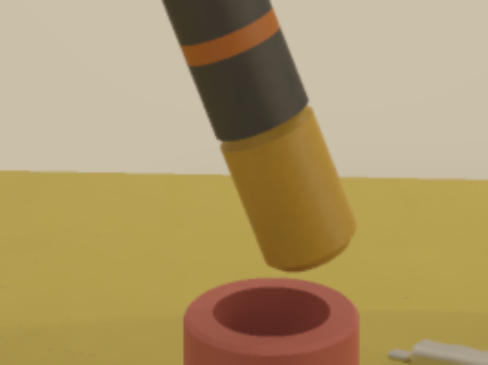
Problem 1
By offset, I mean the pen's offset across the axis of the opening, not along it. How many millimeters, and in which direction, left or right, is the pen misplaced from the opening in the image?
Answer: 3.8 mm, right
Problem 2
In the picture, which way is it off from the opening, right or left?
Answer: right
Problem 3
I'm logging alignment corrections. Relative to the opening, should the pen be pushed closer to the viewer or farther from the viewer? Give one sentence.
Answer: It should be pushed closer to the viewer.
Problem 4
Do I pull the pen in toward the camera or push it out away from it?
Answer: Pull it in toward the camera, 1.1 mm.
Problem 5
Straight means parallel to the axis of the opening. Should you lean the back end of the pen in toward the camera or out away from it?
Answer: away
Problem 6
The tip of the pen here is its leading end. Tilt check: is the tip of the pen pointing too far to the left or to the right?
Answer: right
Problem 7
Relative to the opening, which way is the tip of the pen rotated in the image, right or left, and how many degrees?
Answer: Right, 21 degrees
